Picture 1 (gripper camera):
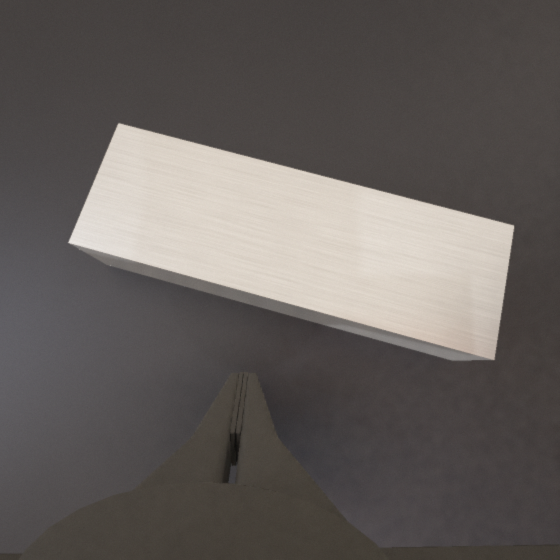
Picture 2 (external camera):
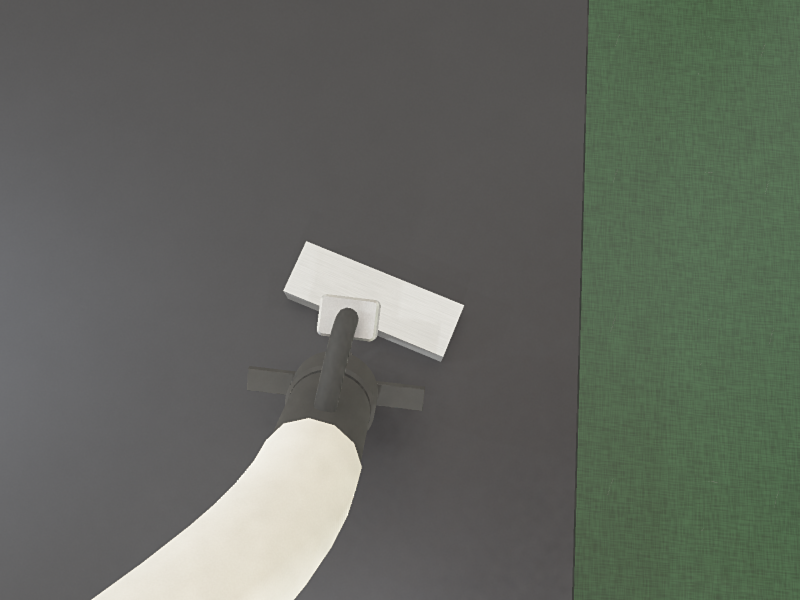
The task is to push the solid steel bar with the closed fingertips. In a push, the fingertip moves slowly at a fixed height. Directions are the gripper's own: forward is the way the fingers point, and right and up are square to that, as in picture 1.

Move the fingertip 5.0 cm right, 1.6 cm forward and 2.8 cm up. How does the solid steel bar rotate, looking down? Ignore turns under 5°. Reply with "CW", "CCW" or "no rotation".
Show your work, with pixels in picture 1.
The push goes from (244, 385) to (390, 288).
In picture 1, it goes mostly right.
The center of mass is at (292, 246).
The push's line passes below the center of mass.
Pushing right, below the center of mass, turns it counterclockwise.
Answer: CCW
